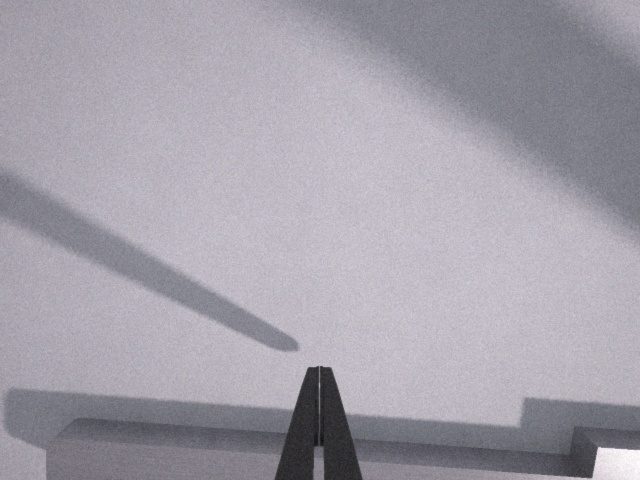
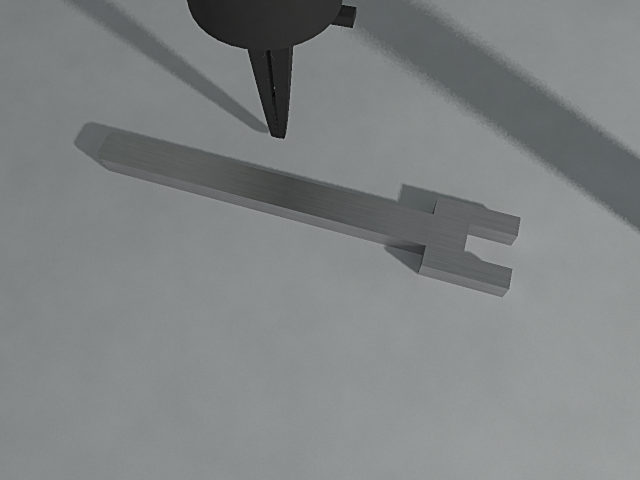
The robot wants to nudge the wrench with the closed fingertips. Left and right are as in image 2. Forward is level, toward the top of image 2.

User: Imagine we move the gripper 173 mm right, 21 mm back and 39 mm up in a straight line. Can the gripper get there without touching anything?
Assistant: Yes.
